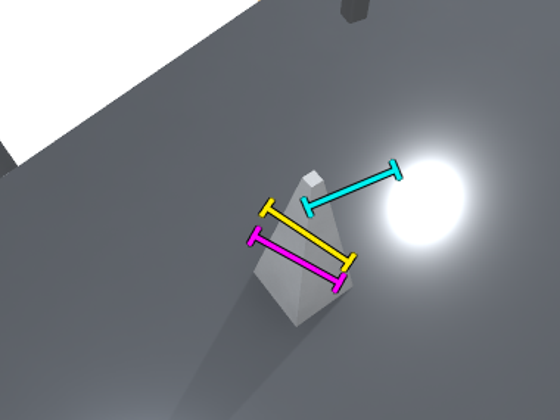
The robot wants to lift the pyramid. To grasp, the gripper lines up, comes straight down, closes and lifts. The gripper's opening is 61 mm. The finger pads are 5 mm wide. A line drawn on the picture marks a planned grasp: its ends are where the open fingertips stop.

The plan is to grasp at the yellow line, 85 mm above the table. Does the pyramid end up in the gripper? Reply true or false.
true
